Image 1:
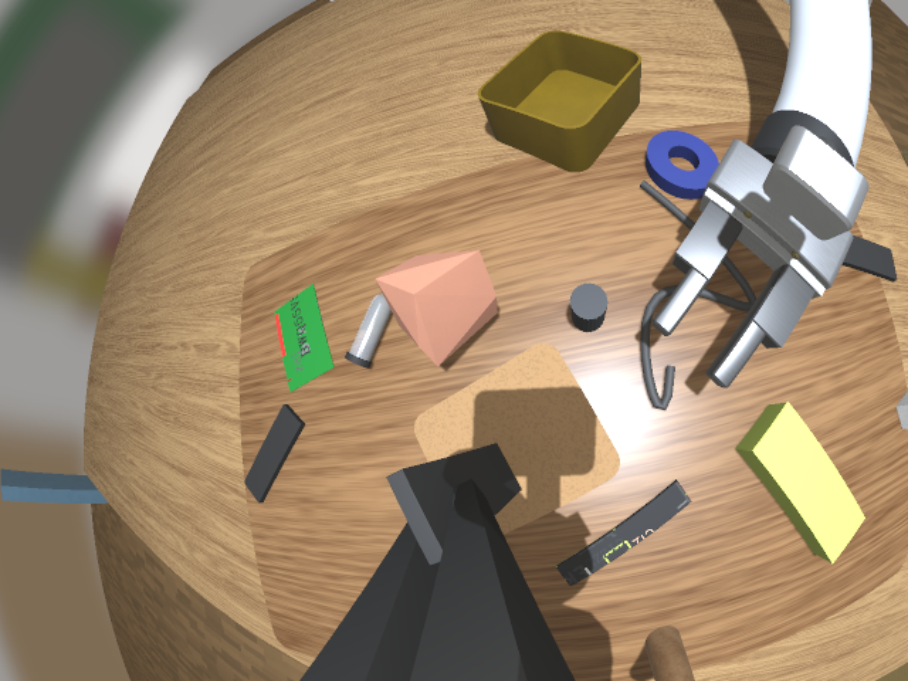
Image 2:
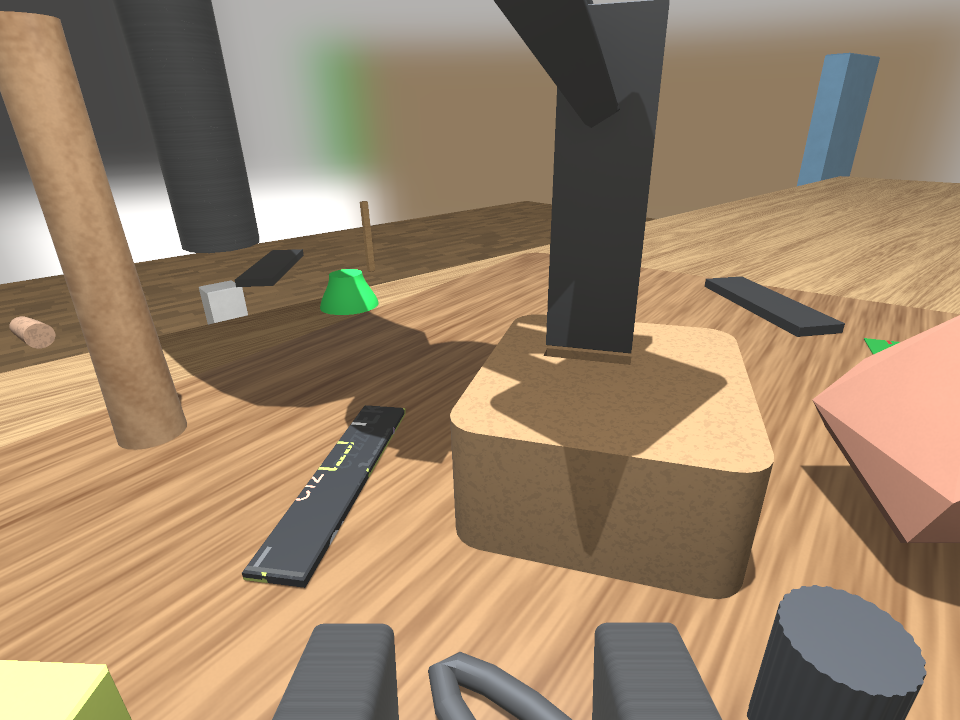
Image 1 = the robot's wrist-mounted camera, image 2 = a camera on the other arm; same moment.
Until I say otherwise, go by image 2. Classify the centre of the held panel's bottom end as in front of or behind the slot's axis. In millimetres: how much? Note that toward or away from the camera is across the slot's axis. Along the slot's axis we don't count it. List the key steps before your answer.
Image 2: tip at [588, 346], slot at [587, 356]
Image 1: tip at [504, 468], slot at [504, 469]
Let g be the gap along the axis, d the offset away from image 2's camera, and s the offset to the right in image 2
s ≈ 0.3 mm
In image 2 it looks 3.3 mm out along the axis: 0.91 g + 0.41 d = 3.3
In image 1 it looks -0.4 mm out along the axis: 0.24 g + 0.97 d = -0.4
Solving: g = 4.3 mm, d = -1.5 mm
So: In front, 1.5 mm
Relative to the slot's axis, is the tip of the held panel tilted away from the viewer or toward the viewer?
Toward
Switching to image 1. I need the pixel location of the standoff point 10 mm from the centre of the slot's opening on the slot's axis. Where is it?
[500, 471]
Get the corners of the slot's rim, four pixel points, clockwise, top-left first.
[486, 448], [497, 442], [522, 489], [510, 495]
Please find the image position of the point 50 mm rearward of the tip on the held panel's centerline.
[473, 486]
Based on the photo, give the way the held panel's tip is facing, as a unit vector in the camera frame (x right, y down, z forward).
[0.39, 0.18, 0.90]
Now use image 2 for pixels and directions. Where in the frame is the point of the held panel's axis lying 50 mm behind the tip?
[600, 192]
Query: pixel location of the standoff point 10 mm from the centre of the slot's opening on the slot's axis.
[589, 329]
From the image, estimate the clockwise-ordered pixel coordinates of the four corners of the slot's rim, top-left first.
[547, 348], [631, 356], [630, 364], [543, 355]
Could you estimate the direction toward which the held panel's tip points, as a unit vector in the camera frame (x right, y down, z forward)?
[0.01, 0.93, 0.37]
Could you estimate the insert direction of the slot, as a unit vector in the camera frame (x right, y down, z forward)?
[0.02, 0.91, 0.42]
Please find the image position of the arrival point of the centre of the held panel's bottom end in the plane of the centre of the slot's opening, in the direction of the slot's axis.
[587, 357]
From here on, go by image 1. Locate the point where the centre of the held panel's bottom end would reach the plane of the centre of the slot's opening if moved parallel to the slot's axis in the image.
[505, 467]
